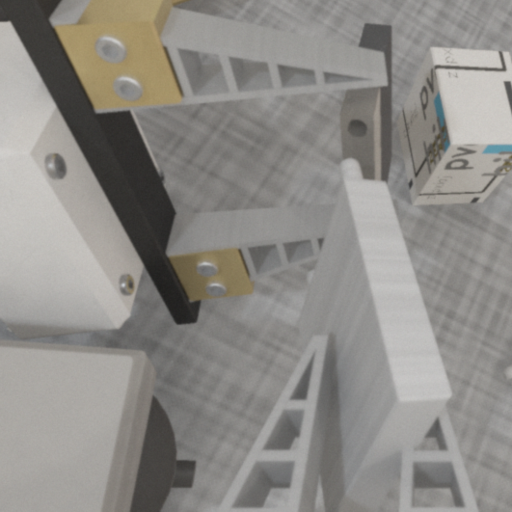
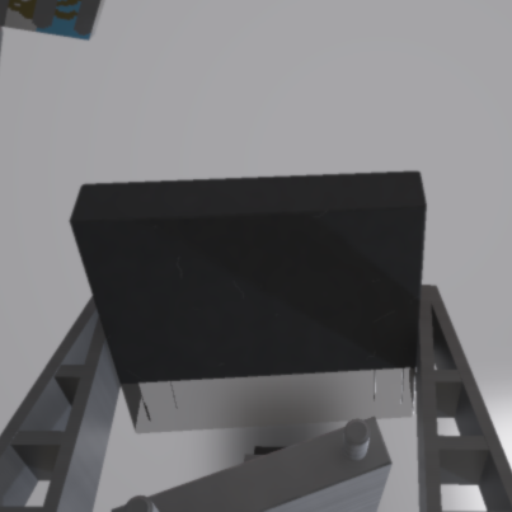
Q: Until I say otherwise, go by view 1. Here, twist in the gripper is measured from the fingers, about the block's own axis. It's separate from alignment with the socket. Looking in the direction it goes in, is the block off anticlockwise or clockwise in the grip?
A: clockwise

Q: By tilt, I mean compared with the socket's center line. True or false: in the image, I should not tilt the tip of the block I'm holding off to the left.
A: True

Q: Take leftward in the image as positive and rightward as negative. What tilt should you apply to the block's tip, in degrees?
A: -17°

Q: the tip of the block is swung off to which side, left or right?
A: left

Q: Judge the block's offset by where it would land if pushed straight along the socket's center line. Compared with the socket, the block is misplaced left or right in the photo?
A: Left

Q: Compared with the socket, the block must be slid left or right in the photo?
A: Right

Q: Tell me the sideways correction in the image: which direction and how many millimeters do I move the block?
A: Right, 5 mm

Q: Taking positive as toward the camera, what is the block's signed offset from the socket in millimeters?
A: -5 mm

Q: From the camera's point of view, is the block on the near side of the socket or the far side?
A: The far side.

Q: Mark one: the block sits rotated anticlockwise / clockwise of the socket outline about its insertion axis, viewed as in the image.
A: clockwise

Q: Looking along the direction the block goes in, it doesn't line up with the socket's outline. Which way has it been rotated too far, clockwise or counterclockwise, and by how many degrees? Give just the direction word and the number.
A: clockwise 17
